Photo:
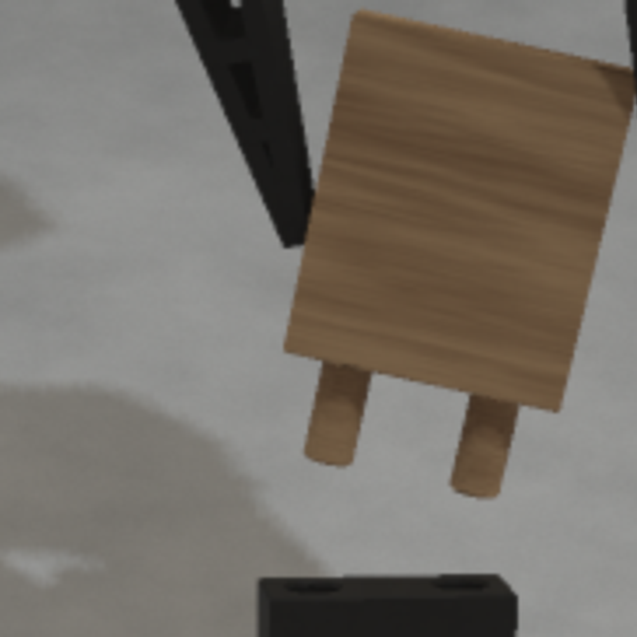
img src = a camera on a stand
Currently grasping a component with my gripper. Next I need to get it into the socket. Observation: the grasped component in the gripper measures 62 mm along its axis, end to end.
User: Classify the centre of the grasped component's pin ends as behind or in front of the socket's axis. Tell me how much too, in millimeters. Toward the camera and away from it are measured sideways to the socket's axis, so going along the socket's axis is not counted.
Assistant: Can't tell exactly from this view: somewhere between 9.0 mm in front and 2.0 mm behind. A closer look or another angle would help.
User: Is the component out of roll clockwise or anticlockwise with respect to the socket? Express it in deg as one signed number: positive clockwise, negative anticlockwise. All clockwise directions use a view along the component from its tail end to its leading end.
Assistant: 11
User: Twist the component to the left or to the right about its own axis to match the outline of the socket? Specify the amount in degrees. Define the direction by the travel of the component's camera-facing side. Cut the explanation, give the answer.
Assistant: 11 degrees right
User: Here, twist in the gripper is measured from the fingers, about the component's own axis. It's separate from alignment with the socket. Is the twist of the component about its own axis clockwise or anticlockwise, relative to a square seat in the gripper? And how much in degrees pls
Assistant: 2 degrees anticlockwise
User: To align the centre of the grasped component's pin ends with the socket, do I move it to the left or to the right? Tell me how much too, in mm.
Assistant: 1.6 mm left
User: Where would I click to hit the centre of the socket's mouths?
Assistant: [386, 585]
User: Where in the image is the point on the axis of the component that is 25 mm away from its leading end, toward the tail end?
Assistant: [438, 306]
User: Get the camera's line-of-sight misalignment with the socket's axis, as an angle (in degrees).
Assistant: 78
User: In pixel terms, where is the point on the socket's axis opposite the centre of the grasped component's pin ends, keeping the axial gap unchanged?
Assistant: [389, 477]
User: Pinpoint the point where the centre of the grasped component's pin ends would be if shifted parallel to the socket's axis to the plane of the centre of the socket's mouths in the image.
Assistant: [397, 586]
